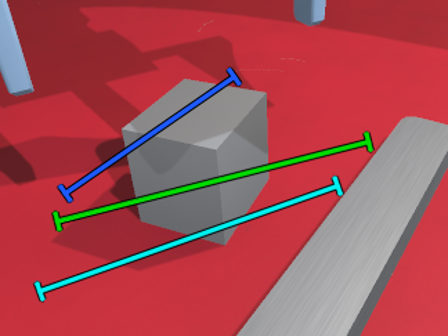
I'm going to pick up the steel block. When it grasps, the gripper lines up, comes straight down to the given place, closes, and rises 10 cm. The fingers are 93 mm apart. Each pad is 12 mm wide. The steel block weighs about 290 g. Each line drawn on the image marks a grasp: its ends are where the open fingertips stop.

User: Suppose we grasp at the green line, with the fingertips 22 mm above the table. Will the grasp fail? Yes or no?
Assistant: Yes
